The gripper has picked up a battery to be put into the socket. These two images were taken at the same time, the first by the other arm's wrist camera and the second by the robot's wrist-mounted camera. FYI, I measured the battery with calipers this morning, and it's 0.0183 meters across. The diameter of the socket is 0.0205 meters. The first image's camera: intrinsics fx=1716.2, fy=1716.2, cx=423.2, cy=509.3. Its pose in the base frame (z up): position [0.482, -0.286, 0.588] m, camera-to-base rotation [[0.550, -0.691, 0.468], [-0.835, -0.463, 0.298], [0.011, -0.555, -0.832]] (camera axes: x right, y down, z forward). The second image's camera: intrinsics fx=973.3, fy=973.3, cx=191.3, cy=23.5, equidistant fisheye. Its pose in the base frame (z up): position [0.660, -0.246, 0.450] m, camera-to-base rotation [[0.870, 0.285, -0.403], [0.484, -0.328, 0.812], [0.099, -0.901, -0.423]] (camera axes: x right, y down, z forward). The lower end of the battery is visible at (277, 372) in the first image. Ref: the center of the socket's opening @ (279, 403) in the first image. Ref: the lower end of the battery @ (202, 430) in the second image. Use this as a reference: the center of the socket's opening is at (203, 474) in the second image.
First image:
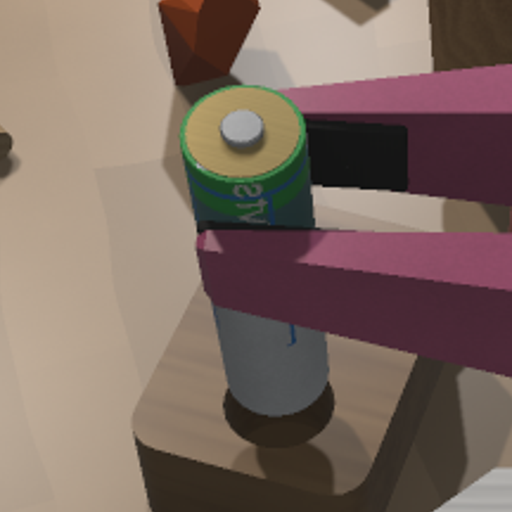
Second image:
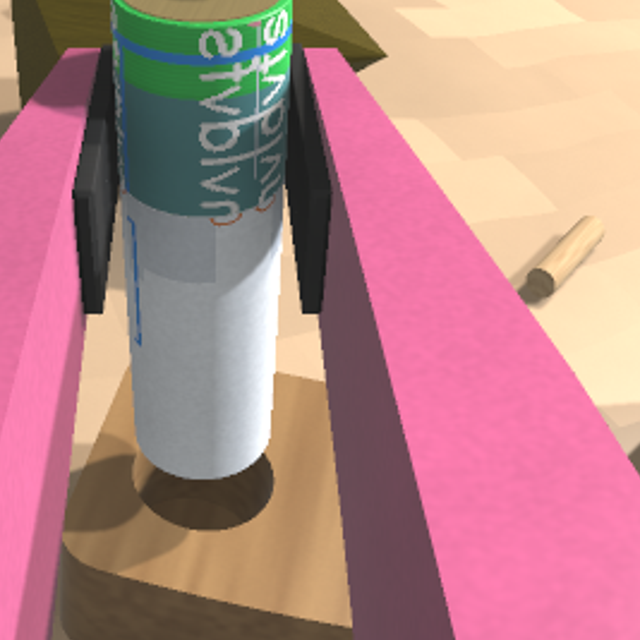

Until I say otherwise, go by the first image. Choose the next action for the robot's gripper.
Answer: Tilt the battery's back end 6° further from the camera, pivoting on its tip. Shift the battery 1.4 mm further from the camera. Then push it straight in.
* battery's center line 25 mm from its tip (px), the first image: (265, 291)
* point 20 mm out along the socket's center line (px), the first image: (272, 333)
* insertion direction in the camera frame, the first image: [-0.01, 0.55, 0.83]
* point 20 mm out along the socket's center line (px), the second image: (220, 382)
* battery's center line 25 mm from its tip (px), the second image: (202, 294)
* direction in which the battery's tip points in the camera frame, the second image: [0.01, 0.91, 0.42]
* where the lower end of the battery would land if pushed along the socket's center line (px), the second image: (194, 477)
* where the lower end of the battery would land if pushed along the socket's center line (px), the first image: (281, 408)
